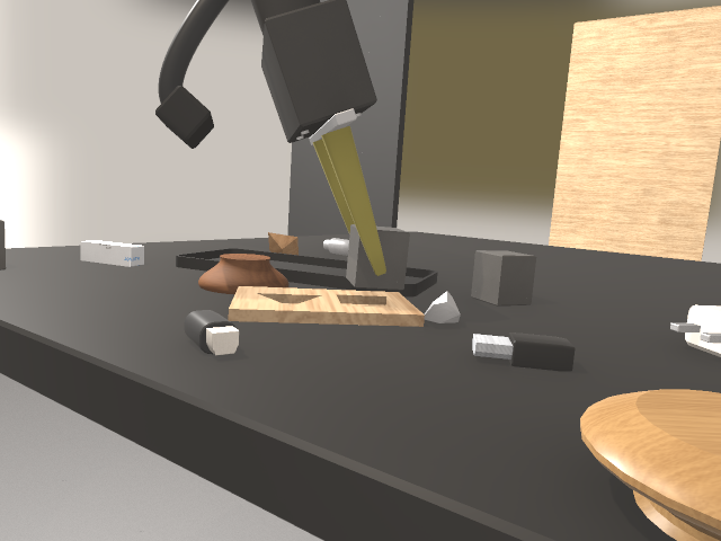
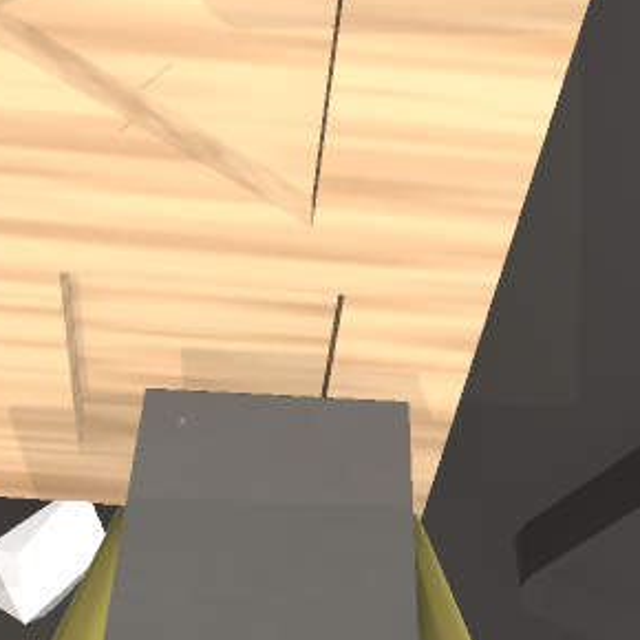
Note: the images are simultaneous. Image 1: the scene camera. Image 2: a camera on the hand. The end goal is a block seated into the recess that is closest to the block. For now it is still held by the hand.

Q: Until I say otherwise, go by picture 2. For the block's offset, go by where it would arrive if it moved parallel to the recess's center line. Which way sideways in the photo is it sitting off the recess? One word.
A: right
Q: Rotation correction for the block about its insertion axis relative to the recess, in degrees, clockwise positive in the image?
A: +3.2
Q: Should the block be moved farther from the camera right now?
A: No
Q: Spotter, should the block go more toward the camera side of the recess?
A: Yes
